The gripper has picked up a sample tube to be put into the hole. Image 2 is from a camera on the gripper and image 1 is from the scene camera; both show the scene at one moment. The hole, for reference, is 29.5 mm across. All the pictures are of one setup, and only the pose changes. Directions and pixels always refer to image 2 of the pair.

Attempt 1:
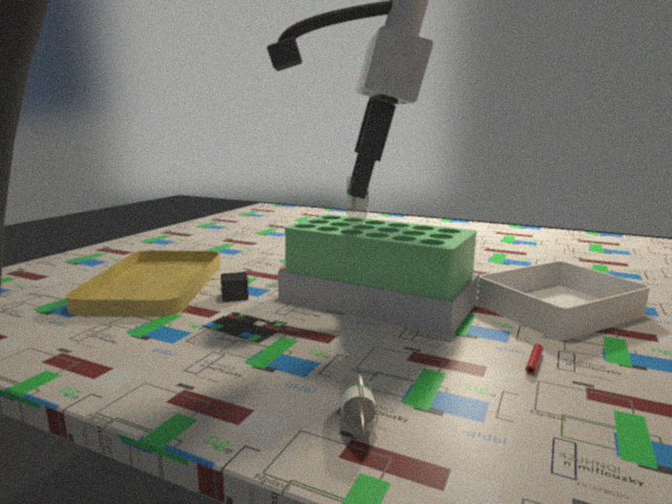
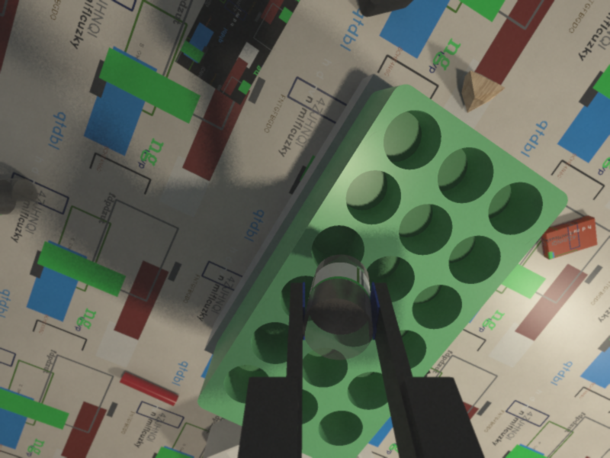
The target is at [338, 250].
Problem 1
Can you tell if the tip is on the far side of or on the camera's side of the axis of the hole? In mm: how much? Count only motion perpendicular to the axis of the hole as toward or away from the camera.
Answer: far side, 6 mm
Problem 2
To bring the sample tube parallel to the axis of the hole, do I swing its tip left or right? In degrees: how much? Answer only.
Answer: left, 8 degrees
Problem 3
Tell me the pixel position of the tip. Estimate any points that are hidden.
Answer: [343, 260]
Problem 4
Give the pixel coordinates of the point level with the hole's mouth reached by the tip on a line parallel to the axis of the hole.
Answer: [342, 260]
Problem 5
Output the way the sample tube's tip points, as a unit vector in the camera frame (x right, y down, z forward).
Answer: [0.13, -0.31, 0.94]
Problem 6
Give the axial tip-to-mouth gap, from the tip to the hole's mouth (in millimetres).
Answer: 1 mm

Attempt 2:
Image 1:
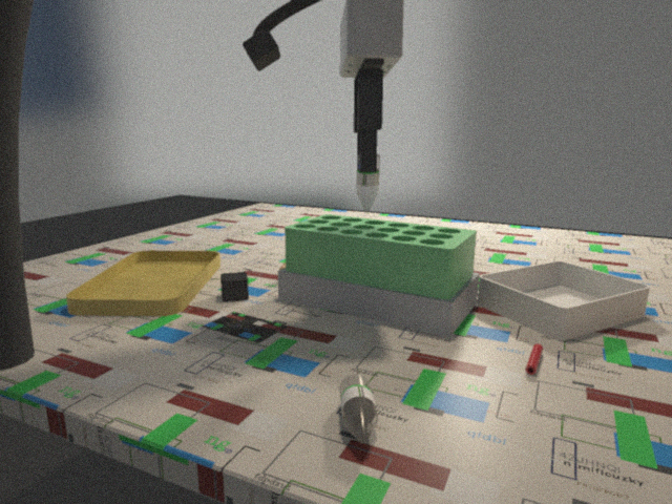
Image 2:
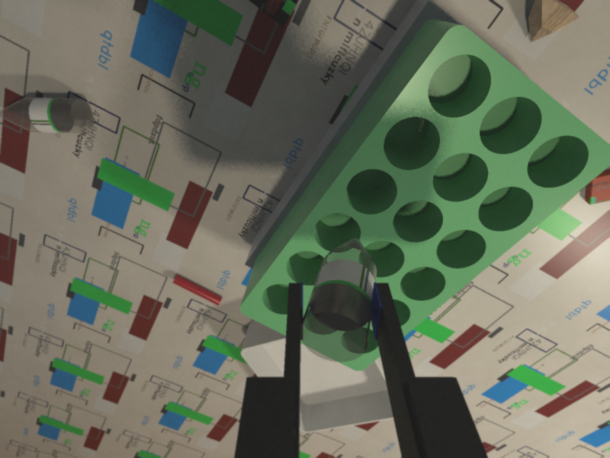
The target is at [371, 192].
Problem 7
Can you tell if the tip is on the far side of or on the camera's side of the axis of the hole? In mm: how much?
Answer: far side, 15 mm
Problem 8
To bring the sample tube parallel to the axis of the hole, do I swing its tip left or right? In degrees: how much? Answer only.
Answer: left, 8 degrees
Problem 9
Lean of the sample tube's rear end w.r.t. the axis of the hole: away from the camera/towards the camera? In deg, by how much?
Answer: towards, 2 degrees
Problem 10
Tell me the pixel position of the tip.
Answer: [355, 243]
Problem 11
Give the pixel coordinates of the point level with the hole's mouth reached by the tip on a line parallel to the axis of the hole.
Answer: [353, 217]
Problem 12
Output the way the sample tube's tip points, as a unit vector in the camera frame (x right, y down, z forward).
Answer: [0.24, -0.51, 0.83]
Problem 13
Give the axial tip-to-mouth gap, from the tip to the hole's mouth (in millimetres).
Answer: 29 mm

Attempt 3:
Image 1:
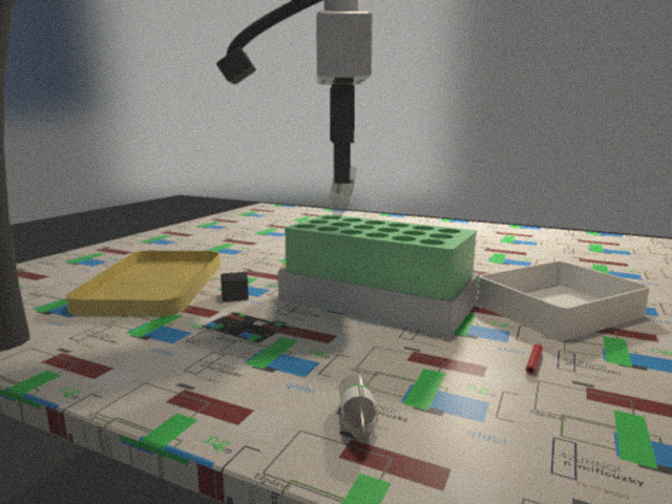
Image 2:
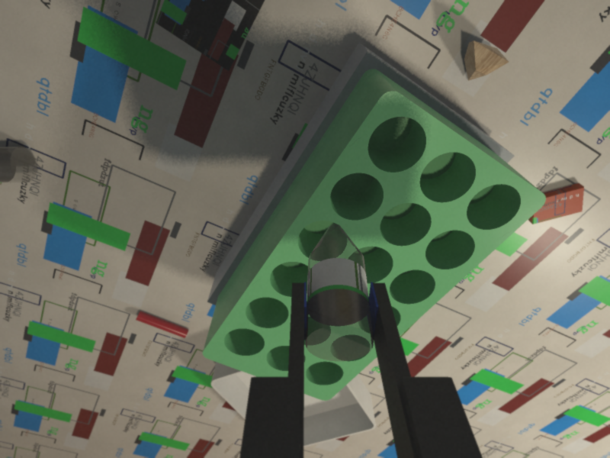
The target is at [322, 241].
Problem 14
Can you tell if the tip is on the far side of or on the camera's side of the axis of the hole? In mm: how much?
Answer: camera's side, 18 mm
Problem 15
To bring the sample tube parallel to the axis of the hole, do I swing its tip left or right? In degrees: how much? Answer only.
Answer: left, 3 degrees
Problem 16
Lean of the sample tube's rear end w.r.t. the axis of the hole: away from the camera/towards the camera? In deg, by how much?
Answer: away, 9 degrees
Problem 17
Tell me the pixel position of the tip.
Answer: [334, 228]
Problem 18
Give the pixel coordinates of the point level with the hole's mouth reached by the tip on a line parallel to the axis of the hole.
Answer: [332, 214]
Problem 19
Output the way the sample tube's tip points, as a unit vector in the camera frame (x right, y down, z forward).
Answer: [0.03, -0.67, 0.74]
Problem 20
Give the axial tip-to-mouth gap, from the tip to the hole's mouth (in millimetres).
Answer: 15 mm
